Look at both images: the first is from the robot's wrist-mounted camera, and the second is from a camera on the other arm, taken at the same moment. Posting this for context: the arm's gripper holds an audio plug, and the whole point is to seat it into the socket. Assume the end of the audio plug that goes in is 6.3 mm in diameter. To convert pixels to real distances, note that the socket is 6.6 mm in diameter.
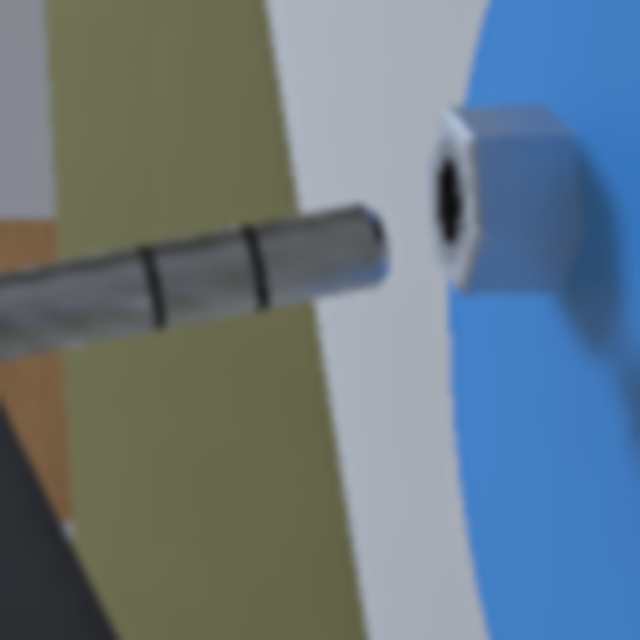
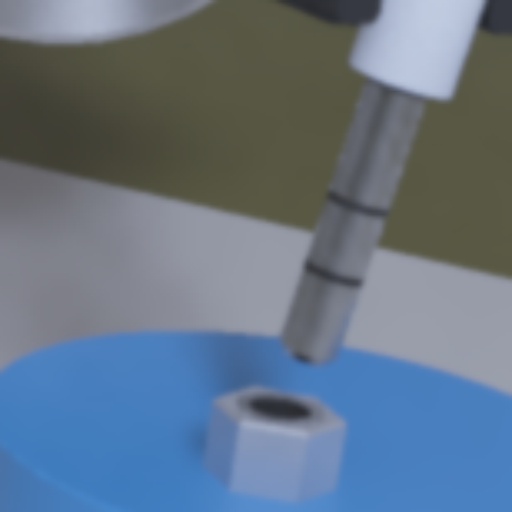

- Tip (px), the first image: (382, 242)
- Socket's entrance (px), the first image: (449, 200)
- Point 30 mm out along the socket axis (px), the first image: (37, 214)
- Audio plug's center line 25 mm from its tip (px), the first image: (42, 308)
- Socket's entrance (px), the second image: (280, 408)
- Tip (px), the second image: (305, 358)
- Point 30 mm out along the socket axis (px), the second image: (325, 123)
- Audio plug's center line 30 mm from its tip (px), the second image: (399, 78)
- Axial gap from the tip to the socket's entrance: 5.1 mm
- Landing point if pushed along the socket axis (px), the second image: (297, 404)
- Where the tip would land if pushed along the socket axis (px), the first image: (452, 240)

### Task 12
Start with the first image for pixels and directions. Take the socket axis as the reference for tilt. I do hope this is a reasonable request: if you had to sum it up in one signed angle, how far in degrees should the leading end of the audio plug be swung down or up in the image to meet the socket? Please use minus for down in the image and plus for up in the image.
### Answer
-9°

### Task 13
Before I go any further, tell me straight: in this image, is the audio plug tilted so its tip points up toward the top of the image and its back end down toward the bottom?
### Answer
Yes

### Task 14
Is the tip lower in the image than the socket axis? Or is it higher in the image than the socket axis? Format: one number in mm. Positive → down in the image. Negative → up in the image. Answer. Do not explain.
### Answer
2.8

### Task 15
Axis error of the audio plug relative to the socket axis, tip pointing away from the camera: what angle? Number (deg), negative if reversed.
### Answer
-4
